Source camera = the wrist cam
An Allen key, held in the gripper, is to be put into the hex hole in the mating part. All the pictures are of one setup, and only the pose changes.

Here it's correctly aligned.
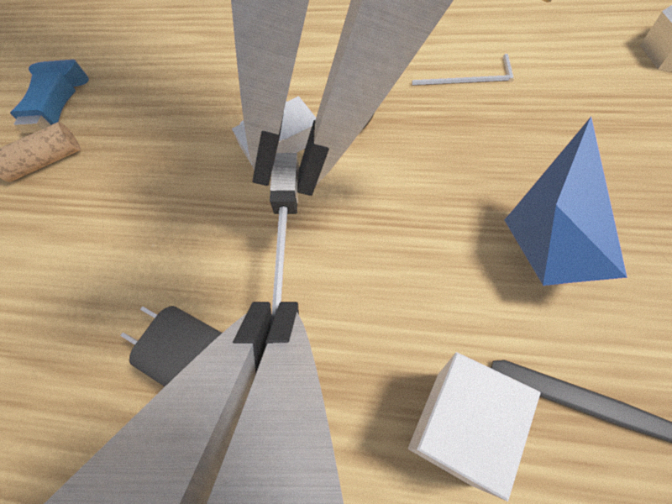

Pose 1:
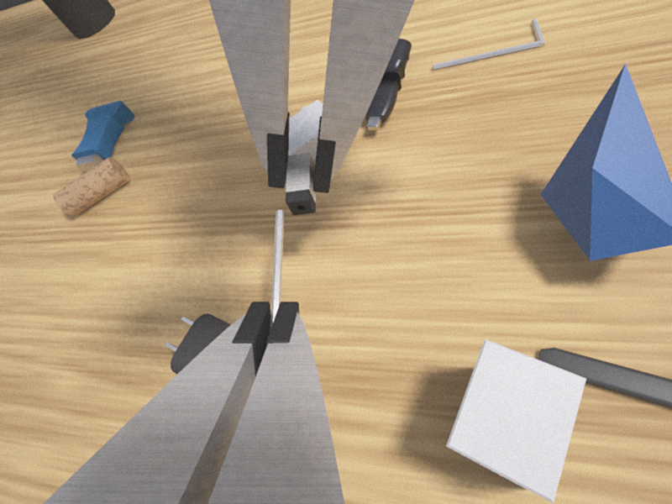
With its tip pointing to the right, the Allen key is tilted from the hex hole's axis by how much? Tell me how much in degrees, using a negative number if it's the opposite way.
-1.0
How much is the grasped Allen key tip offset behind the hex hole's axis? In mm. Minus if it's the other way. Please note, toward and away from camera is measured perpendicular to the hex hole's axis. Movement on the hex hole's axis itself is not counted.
3.2
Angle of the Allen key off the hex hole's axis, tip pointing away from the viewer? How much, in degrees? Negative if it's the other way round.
2.0
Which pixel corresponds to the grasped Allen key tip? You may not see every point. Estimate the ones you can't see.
(280, 211)
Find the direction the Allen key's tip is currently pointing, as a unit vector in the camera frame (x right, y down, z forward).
[-0.04, -0.88, 0.48]

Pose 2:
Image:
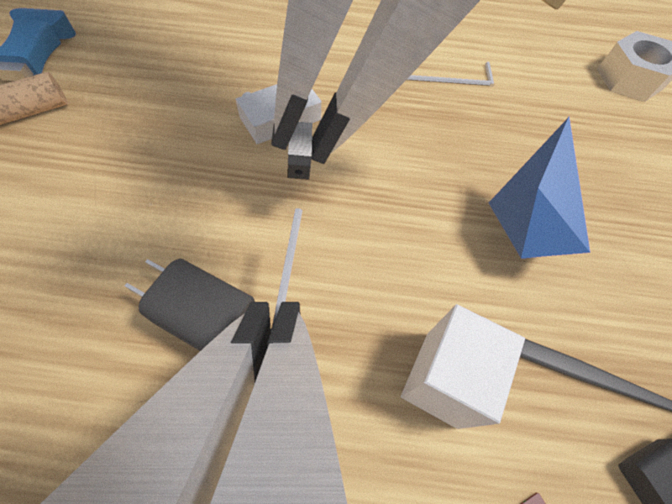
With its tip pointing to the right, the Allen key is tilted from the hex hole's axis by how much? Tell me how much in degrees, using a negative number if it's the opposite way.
6.9
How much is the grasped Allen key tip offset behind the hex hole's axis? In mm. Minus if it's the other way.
-1.1
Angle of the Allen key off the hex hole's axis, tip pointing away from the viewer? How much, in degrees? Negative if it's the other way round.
0.1
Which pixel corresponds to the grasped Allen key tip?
(298, 210)
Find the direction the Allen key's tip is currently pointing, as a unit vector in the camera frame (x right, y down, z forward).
[0.12, -0.89, 0.44]
